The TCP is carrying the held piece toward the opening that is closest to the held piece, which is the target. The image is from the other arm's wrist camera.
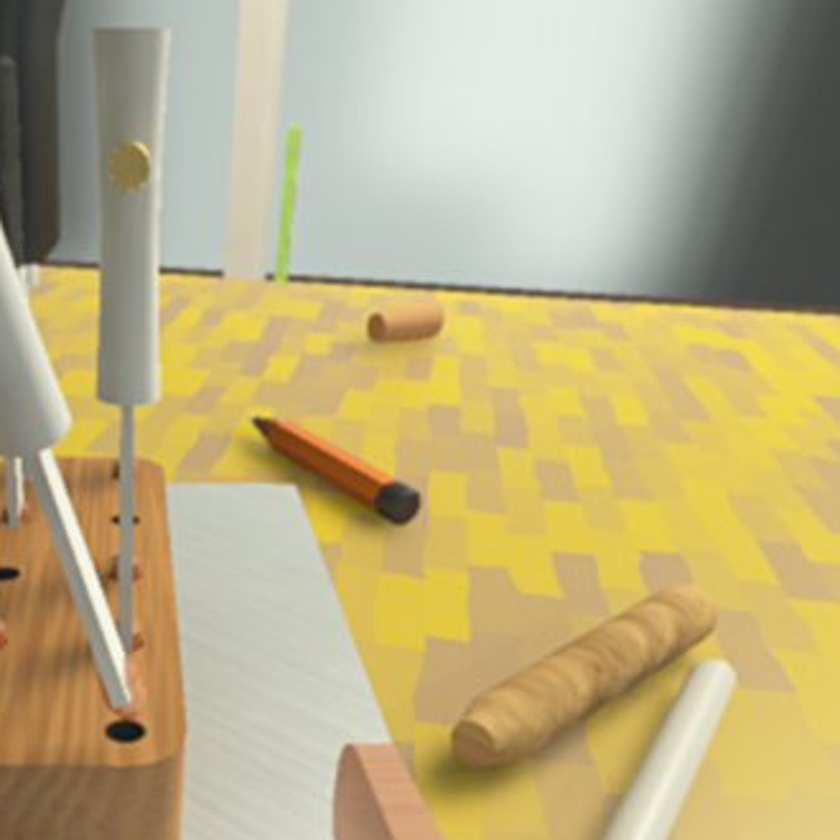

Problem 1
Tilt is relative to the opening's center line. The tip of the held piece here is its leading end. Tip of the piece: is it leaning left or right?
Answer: Right.
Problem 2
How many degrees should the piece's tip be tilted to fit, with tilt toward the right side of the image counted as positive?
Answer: -14°
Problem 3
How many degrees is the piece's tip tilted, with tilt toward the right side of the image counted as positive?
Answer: 14°
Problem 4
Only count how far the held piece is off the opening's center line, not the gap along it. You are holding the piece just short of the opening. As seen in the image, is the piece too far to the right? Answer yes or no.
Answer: Yes
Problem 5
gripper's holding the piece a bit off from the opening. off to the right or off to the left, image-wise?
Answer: to the right
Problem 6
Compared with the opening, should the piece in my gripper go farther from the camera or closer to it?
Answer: It should go farther from the camera.
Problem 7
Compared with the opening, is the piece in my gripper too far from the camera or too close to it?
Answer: It's too close to the camera.
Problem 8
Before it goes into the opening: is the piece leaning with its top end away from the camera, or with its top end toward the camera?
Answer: toward
